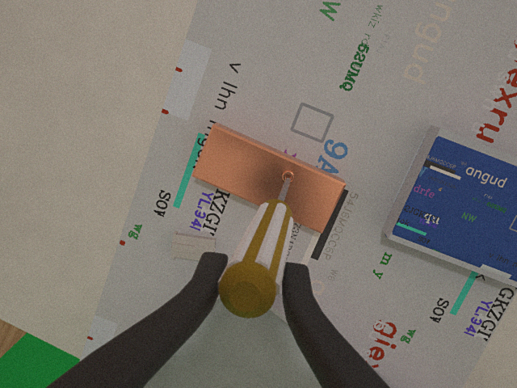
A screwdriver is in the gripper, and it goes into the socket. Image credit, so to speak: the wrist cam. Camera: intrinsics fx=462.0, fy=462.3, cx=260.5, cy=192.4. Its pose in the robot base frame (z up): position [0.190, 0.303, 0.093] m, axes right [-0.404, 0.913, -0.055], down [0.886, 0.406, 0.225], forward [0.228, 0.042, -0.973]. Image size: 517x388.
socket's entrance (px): (288, 177)
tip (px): (288, 180)
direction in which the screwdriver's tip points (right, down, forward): [0.12, -0.19, 0.97]
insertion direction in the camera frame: [0.06, -0.23, 0.97]
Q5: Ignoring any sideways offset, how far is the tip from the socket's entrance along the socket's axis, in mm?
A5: Unclear when looking along the axis: about 5 to 32 mm. A look from the side would settle it.
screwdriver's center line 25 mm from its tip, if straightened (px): (288, 190)
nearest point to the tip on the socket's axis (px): (288, 180)
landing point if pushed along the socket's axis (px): (288, 177)
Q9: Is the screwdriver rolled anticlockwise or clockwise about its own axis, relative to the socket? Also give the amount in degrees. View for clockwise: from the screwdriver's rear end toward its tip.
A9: Unclear from this view: somewhere between 2 degrees clockwise and 43 degrees anticlockwise. A closer look or another angle would help.
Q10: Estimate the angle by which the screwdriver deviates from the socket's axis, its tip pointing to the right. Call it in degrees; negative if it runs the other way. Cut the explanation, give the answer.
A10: 4
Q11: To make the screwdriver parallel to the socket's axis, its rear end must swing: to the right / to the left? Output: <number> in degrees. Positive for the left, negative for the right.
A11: -4
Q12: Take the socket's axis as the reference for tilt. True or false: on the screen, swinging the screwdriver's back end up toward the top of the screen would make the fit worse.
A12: True
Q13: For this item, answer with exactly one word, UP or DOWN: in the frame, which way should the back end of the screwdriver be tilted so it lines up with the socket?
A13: DOWN
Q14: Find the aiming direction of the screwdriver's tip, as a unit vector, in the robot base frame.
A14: [0.00, 0.07, -1.00]
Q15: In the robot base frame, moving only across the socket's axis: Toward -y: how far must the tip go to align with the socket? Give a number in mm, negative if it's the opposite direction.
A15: 0.0
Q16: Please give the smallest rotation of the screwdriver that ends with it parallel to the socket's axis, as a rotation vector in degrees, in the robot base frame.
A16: [-4, 0, 0]
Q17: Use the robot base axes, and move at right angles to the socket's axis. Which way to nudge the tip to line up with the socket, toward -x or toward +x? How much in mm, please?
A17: 0.0 mm
